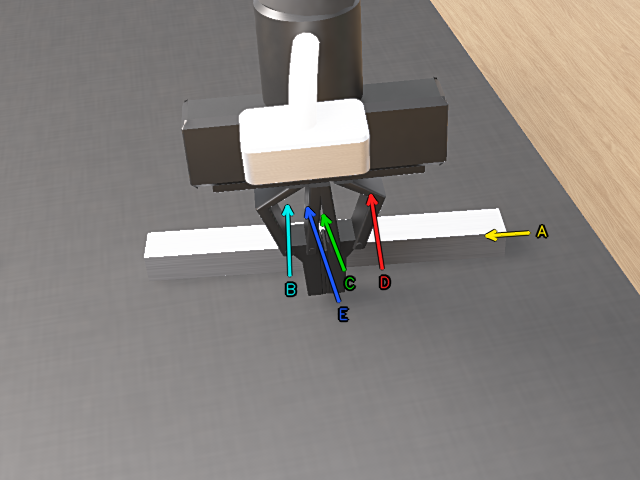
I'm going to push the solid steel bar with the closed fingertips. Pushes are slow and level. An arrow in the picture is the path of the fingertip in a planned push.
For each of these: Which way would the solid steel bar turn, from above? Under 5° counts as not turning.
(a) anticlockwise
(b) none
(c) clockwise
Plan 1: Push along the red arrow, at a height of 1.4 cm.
a
